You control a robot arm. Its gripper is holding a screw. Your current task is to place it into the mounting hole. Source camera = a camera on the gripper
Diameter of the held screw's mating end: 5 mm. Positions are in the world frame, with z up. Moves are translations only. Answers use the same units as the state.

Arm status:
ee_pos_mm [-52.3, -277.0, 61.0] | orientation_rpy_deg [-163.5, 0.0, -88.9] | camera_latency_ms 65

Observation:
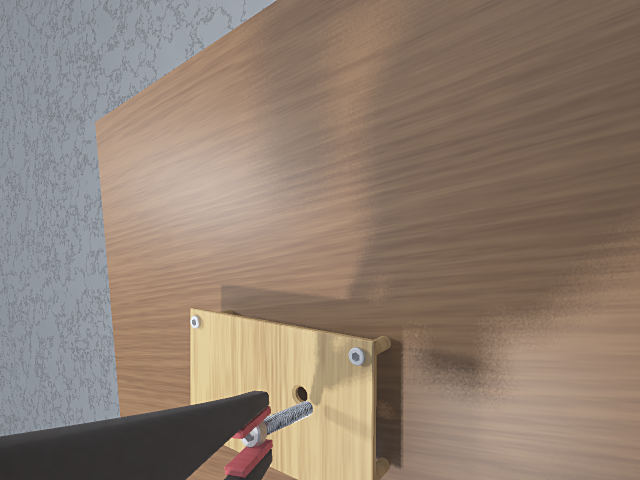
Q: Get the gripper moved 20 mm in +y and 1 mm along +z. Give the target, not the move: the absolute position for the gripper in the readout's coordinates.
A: [-52.3, -257.0, 62.0]
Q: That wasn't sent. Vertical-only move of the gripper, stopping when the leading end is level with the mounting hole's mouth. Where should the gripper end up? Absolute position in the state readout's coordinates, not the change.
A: [-52.3, -277.0, 56.9]
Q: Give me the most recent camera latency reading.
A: 65 ms
